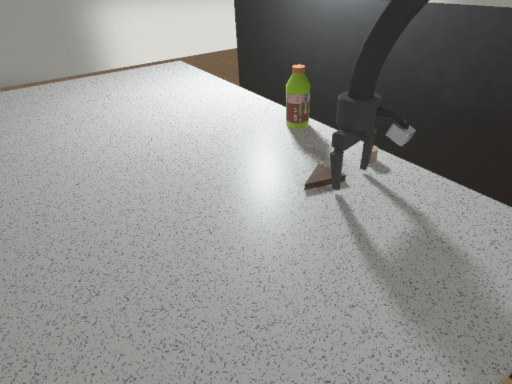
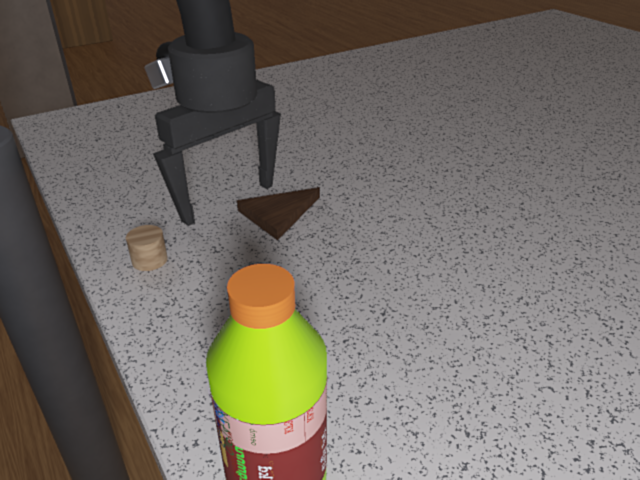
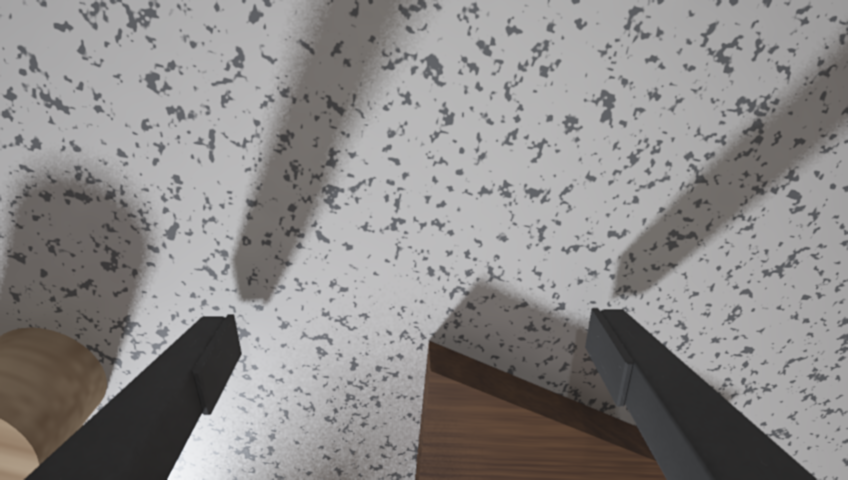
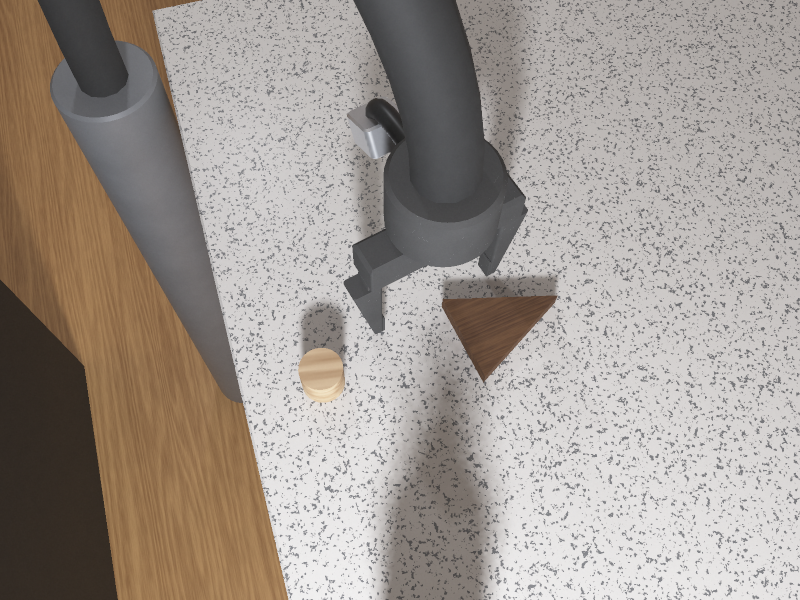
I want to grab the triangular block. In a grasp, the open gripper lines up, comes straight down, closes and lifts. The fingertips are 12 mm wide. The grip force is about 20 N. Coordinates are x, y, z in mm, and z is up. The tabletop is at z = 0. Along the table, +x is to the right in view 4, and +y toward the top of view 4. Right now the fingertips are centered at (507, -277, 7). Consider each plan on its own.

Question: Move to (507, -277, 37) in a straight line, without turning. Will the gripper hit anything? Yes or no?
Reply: No

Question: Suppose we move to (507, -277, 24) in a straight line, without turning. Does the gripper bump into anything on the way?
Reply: No

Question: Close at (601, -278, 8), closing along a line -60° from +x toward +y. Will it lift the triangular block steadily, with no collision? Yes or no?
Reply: Yes

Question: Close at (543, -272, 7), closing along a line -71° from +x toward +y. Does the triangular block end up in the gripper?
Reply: No

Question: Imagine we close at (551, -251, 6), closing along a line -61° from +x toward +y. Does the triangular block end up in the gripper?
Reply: No.

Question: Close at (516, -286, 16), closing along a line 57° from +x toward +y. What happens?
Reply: The fingers miss it, and close on air.

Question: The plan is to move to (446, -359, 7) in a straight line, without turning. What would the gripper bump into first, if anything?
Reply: The triangular block

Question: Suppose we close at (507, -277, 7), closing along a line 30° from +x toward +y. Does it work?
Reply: No

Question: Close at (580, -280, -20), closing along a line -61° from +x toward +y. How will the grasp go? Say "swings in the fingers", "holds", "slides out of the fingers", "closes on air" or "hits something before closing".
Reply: hits something before closing

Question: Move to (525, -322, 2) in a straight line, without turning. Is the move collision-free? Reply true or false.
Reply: false
